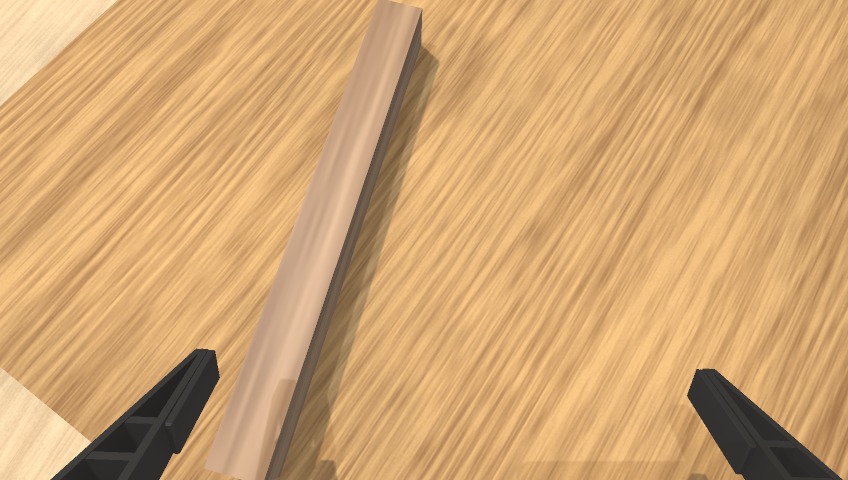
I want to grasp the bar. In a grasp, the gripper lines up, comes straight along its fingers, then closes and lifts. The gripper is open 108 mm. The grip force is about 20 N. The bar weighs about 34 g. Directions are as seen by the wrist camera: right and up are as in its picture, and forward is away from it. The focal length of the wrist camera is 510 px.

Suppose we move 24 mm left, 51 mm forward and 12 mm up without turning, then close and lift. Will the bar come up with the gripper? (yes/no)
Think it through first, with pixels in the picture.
Open fingertips: [208, 288] and [537, 301]
Their height above the table: 8 mm
Way in: clear.
The fingers overlap it by 21 mm from their tips.
Width at the pads: 17 mm
Once gripped, the pads press on it head-on.
Weight: about 34 g
Center of mass: [334, 214]
The pads can hold that.
Answer: yes

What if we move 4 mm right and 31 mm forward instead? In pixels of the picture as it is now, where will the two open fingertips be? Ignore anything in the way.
[274, 337] and [646, 351]

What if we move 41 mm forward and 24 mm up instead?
[272, 251] and [621, 266]

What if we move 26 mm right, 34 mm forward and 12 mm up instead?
[353, 293] and [718, 308]

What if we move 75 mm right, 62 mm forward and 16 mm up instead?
[505, 274] and [812, 287]
